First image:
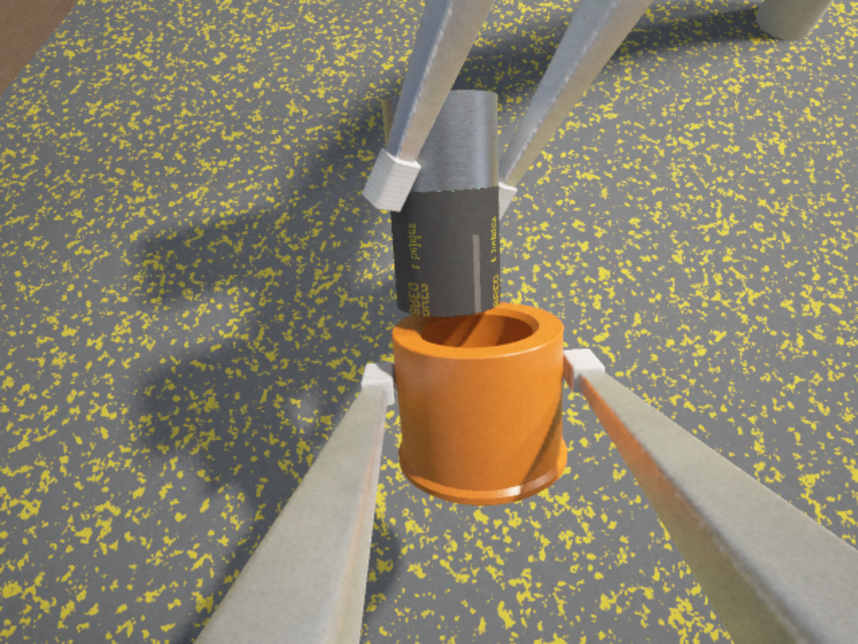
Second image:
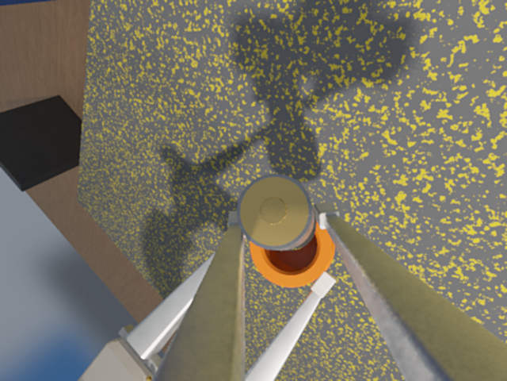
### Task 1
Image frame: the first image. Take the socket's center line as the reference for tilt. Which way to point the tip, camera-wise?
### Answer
Away from the camera.
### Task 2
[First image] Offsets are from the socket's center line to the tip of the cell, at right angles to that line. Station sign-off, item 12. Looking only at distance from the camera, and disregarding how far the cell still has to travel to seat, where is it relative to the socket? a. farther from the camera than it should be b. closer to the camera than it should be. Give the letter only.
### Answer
a
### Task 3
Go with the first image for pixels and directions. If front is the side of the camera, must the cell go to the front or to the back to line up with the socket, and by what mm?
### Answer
To the front, 9.8 mm.
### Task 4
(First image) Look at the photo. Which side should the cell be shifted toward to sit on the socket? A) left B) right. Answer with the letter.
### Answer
B
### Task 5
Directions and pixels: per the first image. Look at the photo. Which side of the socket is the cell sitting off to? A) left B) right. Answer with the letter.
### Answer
A
